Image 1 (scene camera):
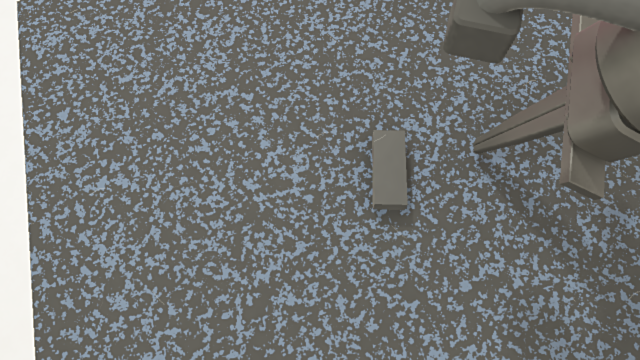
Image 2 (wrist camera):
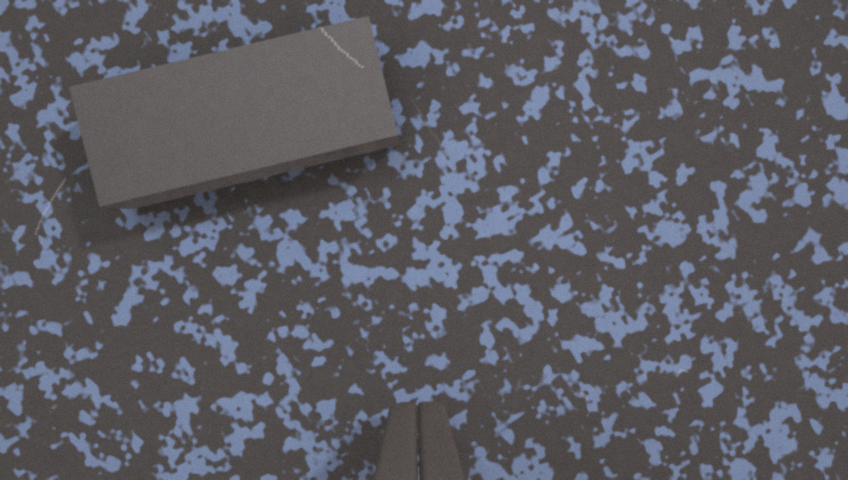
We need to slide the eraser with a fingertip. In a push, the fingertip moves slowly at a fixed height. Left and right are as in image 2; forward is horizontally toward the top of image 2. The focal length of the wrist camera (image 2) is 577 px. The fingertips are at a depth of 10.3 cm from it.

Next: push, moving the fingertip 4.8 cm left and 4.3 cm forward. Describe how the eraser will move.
It slides, and turns clockwise by about 15° (seen from above).

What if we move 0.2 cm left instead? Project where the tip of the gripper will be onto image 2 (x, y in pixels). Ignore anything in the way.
(407, 409)

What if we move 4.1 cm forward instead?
(417, 177)
